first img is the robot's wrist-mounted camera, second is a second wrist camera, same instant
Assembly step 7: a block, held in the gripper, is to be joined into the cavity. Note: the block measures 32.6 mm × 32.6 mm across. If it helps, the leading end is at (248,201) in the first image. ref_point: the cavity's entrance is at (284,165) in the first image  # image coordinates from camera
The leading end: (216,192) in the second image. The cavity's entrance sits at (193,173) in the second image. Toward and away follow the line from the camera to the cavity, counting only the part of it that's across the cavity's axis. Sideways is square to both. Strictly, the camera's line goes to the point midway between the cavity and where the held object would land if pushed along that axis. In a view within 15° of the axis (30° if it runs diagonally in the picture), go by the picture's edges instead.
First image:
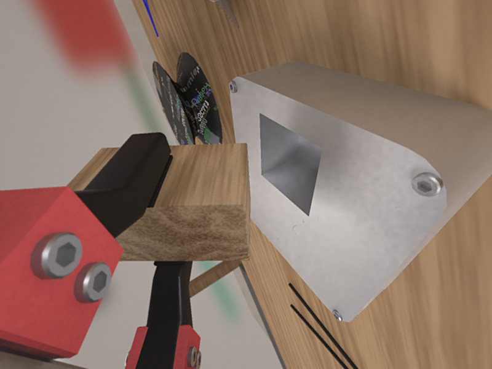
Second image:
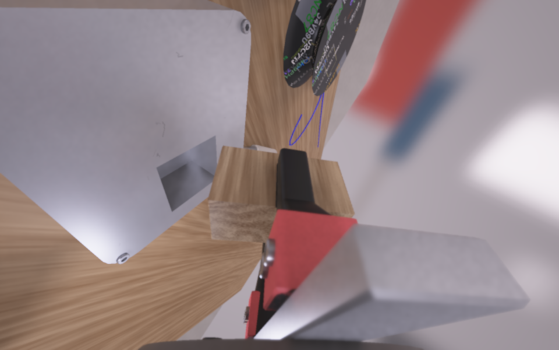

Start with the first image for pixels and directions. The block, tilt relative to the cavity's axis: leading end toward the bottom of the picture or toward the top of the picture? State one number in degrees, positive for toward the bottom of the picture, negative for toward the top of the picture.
26
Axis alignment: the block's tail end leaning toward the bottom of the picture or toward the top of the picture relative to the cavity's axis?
up
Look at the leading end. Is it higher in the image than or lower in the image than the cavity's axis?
lower
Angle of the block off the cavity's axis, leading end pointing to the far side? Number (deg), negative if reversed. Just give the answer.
-23
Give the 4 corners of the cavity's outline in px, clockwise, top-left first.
(259,112), (322,148), (308,216), (261,175)
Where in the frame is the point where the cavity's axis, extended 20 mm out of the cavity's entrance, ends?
(244,184)
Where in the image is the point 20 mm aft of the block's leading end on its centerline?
(198,202)
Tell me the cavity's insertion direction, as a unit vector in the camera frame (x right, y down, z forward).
[0.84, -0.41, 0.36]
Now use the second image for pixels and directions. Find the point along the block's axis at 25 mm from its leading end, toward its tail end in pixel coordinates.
(267,197)
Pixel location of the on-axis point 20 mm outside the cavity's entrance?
(221,193)
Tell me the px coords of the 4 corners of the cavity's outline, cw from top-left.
(156,167), (215,135), (217,178), (171,212)
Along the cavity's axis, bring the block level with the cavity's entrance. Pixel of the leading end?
(186,171)
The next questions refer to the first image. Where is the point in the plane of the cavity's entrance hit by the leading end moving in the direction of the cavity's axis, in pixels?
(289,179)
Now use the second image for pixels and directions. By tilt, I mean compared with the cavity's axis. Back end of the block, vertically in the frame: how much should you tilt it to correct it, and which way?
29°, down
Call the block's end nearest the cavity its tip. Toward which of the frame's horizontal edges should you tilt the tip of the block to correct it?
Toward the top edge
